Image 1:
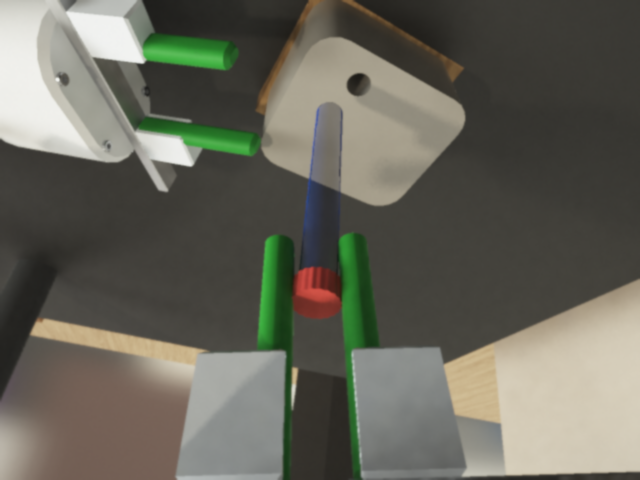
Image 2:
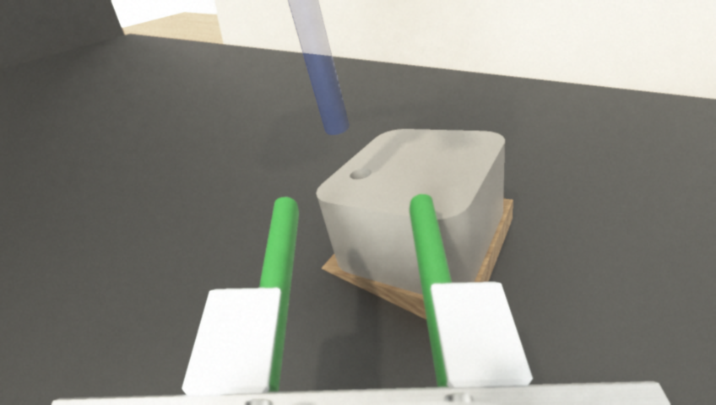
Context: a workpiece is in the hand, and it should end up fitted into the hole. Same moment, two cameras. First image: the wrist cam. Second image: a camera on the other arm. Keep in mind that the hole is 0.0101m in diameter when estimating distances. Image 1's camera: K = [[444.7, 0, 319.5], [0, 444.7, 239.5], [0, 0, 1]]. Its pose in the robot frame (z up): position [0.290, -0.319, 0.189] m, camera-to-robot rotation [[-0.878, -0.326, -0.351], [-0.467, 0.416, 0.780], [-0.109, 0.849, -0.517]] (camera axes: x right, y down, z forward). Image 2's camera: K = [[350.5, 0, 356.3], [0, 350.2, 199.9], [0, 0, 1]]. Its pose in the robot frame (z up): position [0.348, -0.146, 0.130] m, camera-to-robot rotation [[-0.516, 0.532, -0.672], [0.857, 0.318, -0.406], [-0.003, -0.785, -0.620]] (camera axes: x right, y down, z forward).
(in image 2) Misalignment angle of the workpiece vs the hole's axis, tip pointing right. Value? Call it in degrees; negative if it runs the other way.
1.4
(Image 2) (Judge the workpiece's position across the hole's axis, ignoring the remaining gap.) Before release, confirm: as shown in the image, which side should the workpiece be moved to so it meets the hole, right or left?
Right
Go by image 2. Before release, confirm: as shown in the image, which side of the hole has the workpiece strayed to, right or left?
Left
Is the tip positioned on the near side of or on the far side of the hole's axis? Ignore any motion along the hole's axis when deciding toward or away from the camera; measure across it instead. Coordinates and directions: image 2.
Near side
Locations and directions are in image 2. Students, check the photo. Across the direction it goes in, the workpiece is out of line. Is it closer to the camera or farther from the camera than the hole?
Closer
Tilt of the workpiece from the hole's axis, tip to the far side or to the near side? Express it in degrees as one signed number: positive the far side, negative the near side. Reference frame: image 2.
2.8
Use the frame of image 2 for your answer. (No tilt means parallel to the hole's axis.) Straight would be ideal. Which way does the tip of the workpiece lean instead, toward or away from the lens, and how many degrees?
Away from the lens, 2.8°
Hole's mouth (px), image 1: [358, 84]
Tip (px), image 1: [329, 112]
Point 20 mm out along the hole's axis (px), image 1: [362, 111]
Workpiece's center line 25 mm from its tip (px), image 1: [326, 153]
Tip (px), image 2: [337, 130]
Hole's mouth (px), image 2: [360, 173]
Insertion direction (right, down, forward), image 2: [0.20, 0.84, 0.51]
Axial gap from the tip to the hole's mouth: 26.3 mm
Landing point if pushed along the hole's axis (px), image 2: [351, 188]
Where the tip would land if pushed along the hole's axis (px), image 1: [328, 77]
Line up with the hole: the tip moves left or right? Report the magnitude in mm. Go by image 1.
Right, 11.8 mm
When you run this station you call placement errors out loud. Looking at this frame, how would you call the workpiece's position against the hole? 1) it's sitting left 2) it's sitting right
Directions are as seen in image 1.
1
